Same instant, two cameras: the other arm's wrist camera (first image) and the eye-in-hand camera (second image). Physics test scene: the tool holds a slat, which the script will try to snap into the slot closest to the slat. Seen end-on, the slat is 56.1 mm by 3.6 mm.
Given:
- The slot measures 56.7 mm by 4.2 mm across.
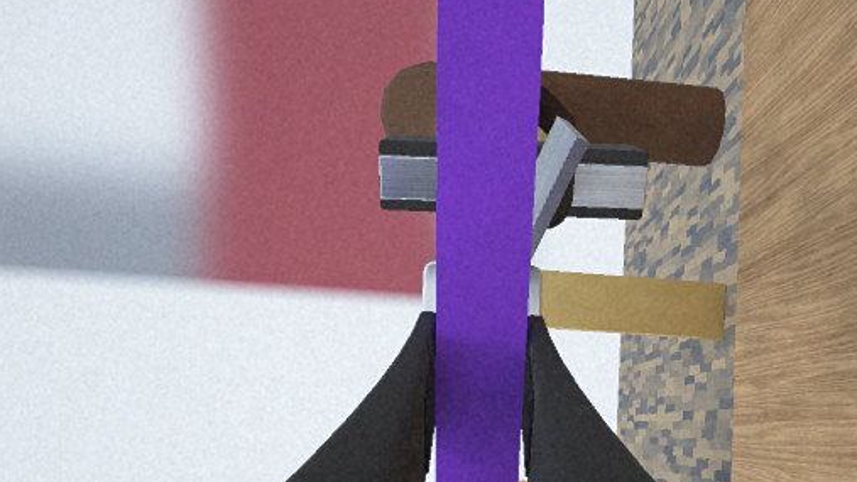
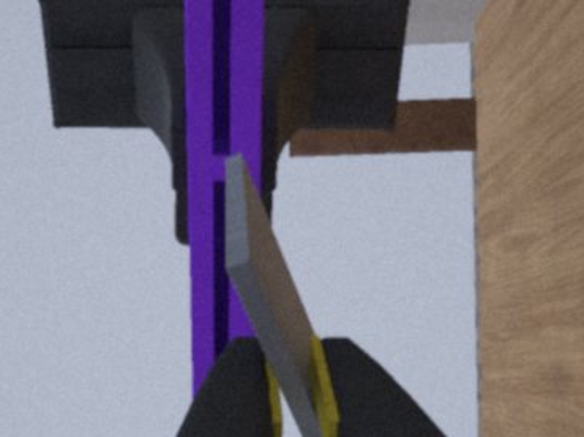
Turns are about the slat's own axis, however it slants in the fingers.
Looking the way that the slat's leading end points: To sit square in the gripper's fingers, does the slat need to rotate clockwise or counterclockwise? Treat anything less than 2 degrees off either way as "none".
clockwise
